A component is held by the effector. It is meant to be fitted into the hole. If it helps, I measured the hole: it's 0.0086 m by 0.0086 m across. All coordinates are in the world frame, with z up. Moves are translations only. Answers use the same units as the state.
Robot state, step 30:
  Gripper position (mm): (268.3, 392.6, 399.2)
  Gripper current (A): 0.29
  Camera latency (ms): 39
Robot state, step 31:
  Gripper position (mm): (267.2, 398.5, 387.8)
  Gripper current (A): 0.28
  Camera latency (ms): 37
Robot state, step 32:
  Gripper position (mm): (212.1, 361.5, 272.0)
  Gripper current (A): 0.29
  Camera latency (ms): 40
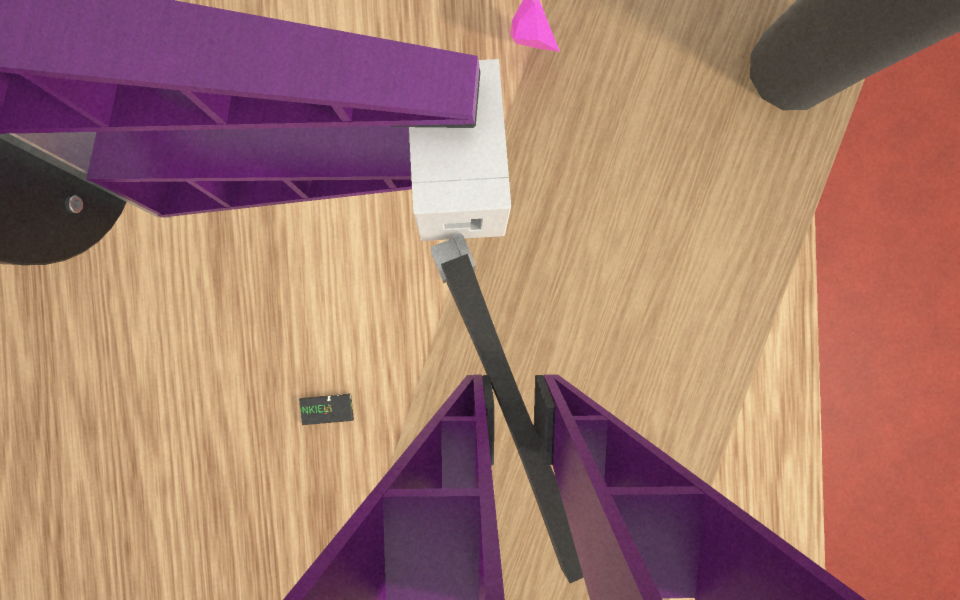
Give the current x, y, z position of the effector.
(212.1, 361.5, 272.0)

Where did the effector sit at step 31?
(267.2, 398.5, 387.8)

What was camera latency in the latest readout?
40 ms
